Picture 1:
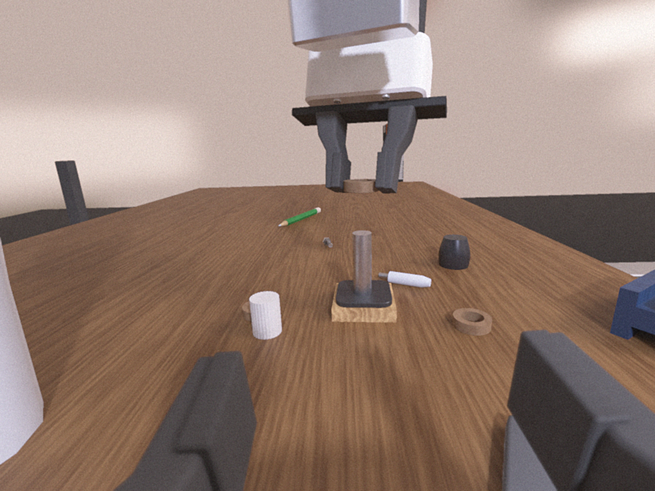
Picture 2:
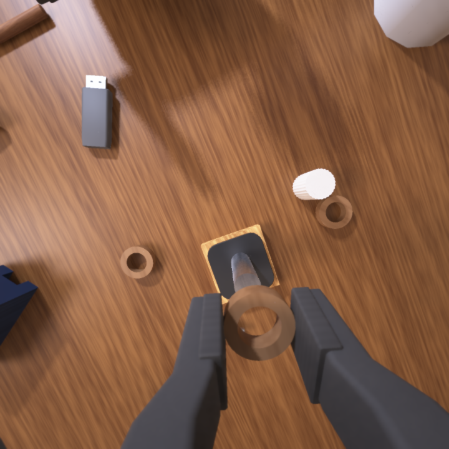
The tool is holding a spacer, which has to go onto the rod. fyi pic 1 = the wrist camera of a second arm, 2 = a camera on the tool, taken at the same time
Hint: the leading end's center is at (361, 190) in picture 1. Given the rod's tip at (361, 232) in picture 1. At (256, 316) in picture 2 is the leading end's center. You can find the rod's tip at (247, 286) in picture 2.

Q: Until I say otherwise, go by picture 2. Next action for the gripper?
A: It's lined up and straight, so guide it straight on.

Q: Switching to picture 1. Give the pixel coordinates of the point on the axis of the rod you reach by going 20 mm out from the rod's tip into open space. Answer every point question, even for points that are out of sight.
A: (361, 206)

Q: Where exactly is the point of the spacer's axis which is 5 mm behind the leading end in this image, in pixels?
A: (361, 184)

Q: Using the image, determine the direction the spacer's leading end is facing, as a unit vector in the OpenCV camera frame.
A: [0.03, 0.96, 0.27]

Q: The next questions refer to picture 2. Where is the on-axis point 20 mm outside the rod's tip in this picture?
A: (252, 303)

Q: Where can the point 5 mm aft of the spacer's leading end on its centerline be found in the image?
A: (258, 323)

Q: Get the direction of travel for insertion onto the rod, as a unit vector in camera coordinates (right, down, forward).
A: [0.00, -0.10, 1.00]

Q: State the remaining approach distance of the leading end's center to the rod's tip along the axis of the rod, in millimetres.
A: 31 mm

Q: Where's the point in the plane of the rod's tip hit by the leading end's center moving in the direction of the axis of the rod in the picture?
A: (247, 286)

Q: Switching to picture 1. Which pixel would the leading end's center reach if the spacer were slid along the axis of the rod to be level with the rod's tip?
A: (361, 232)
